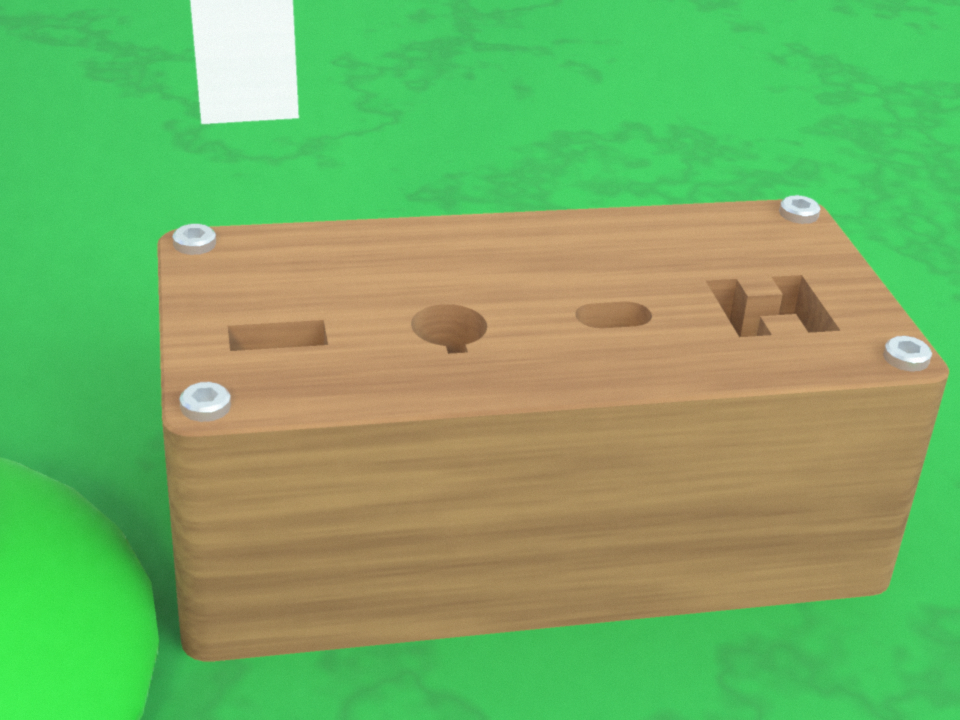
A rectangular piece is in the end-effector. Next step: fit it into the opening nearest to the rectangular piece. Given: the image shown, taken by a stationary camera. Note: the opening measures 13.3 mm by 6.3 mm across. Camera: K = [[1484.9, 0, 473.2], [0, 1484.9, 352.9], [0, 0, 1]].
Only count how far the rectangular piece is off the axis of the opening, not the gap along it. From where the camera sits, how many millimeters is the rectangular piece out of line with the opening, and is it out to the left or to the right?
2.7 mm, to the left
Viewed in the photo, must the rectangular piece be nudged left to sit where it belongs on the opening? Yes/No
No
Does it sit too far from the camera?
No.
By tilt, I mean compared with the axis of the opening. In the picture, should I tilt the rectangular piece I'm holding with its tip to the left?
Yes
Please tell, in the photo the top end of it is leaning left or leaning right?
left
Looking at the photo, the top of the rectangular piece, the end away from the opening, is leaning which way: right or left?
left
